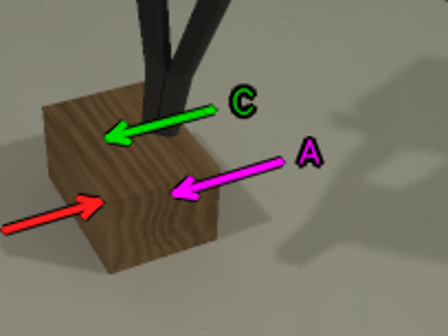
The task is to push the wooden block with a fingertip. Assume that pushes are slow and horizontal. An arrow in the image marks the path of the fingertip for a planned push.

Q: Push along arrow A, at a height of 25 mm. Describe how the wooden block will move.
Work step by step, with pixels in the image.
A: The push goes from (280, 161) to (176, 193).
In the image, it goes mostly left.
The center of mass is at (128, 172).
The push's line passes below the center of mass.
Pushing left, below the center of mass, turns it clockwise.
Answer: It slides, and turns clockwise by about 20° (seen from above).
